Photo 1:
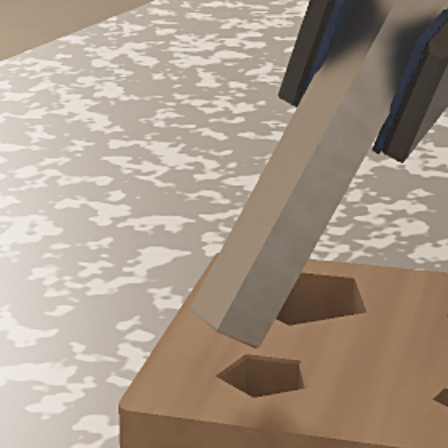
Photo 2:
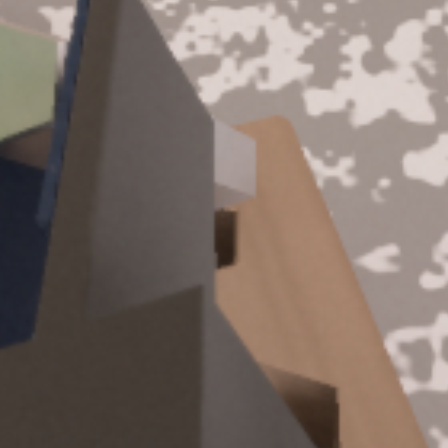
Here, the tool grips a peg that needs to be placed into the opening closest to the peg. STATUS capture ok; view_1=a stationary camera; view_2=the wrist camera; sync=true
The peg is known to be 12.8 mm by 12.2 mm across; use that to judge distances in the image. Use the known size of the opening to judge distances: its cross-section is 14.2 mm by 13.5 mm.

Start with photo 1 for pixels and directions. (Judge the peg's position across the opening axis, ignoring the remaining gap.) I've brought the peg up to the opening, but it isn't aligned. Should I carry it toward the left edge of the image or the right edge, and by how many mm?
The right edge, 6 mm
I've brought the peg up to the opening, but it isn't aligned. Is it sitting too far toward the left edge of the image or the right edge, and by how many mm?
The left edge, 6 mm
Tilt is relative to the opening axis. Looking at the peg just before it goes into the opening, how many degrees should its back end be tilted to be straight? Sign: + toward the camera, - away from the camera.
+15°
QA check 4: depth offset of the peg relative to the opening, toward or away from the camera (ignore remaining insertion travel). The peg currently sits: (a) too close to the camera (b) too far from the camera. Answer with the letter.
a
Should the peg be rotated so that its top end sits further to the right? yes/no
no
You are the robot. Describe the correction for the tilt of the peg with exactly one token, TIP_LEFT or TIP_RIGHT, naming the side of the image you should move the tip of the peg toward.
TIP_RIGHT
